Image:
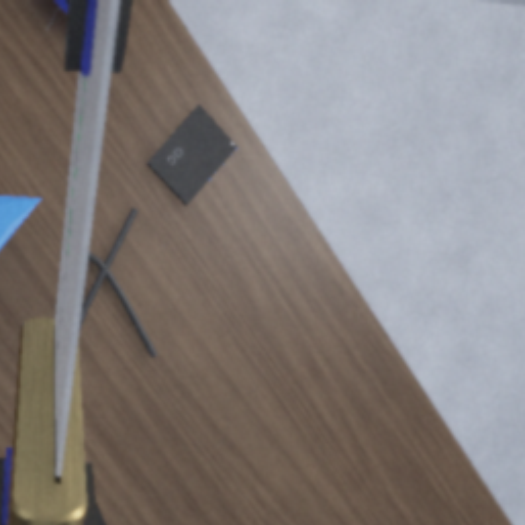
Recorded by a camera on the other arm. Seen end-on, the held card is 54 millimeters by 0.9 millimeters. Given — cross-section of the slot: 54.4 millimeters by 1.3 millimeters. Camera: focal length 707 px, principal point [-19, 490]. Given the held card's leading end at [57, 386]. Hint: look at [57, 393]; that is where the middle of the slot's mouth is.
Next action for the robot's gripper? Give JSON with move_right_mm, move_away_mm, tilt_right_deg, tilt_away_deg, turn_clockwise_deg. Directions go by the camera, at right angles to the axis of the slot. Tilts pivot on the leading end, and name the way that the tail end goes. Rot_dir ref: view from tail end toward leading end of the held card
{"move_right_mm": 0.0, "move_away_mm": 0.1, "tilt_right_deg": 0, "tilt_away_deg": 0, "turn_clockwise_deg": 0}
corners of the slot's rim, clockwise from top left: [53, 327], [59, 327], [61, 479], [54, 479]
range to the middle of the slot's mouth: 14.6 cm
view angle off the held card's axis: 55°
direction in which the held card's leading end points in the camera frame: [-0.01, 0.72, 0.69]
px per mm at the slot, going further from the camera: 2.9
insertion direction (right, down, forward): [-0.01, 0.73, 0.69]
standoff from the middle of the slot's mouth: 1.7 mm
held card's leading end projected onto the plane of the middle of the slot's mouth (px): [57, 393]
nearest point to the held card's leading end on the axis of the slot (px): [57, 386]
